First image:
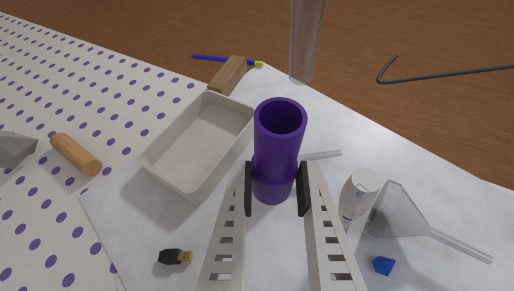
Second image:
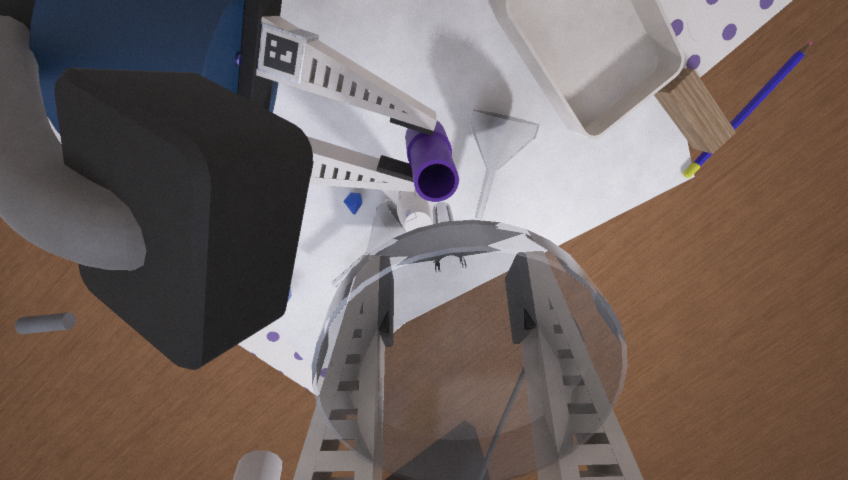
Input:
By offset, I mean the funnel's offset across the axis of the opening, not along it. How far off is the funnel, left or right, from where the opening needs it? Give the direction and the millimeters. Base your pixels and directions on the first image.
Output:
4.1 mm right

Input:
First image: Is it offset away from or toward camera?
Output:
Away

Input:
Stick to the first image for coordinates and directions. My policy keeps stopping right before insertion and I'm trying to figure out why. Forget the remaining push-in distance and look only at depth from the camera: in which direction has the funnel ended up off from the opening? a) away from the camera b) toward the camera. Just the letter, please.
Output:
a

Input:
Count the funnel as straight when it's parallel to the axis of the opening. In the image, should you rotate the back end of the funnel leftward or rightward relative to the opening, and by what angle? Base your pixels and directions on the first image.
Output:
Rightward, 4°

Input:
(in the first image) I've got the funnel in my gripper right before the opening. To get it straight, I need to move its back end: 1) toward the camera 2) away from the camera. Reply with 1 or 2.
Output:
2

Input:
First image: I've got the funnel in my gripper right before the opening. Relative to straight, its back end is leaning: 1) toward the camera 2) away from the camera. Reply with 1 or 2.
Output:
1

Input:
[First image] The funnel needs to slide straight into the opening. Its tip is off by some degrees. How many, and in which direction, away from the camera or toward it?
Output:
6 degrees, away from the camera.
